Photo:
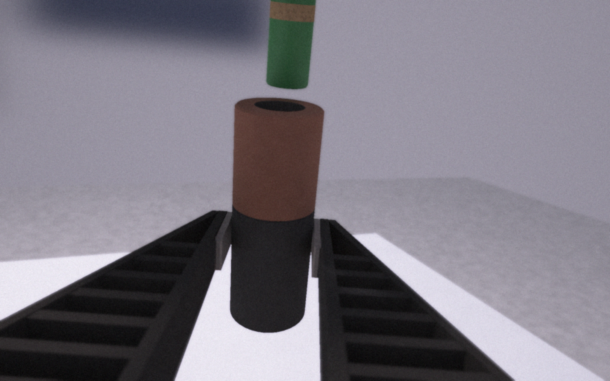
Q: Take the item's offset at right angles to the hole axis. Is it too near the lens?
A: No

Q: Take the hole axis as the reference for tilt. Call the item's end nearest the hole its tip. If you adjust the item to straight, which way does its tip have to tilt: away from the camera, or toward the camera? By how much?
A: Toward the camera, 2 degrees

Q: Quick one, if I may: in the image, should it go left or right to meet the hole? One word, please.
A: left

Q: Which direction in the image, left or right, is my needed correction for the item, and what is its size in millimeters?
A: Left, 1 mm

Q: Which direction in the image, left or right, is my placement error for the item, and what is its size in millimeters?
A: Right, 1 mm
